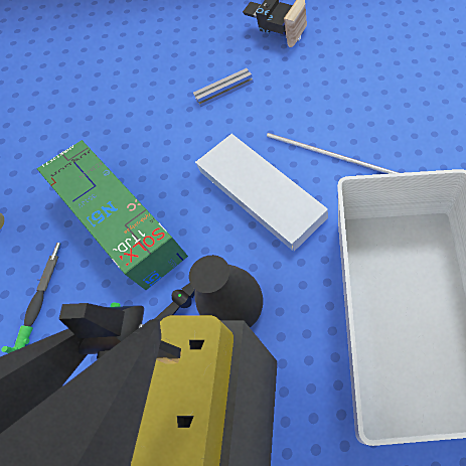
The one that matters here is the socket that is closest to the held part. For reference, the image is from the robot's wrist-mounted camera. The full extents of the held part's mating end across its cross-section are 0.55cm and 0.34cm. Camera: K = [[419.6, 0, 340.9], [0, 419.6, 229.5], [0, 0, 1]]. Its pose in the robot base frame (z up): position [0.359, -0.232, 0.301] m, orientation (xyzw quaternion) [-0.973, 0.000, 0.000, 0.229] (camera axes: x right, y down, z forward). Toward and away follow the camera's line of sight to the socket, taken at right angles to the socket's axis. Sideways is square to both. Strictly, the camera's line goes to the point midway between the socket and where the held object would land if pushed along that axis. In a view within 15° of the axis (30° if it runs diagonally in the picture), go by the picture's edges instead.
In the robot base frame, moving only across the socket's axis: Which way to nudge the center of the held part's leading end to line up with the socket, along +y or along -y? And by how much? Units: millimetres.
+y, 9.3 mm
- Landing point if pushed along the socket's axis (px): (197, 369)
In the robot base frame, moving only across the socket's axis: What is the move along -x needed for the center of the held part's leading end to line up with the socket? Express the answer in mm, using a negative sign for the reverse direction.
1.8
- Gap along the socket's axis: 25.3 mm
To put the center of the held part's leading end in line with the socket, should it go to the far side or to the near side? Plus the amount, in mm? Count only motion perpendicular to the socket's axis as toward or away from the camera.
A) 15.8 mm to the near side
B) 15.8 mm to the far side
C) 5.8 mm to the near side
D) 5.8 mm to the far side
D
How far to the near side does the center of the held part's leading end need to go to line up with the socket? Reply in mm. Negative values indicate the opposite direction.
-5.8
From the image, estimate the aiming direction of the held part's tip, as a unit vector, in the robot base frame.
[0.00, 0.00, -1.00]
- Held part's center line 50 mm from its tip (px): (90, 319)
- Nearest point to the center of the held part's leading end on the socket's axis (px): (172, 329)
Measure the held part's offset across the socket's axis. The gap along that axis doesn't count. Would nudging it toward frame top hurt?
No
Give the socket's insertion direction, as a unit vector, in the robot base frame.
[0.00, 0.00, -1.00]
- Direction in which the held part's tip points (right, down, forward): [0.00, 0.45, 0.90]
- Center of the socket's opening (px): (196, 344)
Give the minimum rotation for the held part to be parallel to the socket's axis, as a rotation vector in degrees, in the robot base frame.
[0, 0, 0]
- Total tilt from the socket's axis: 0°
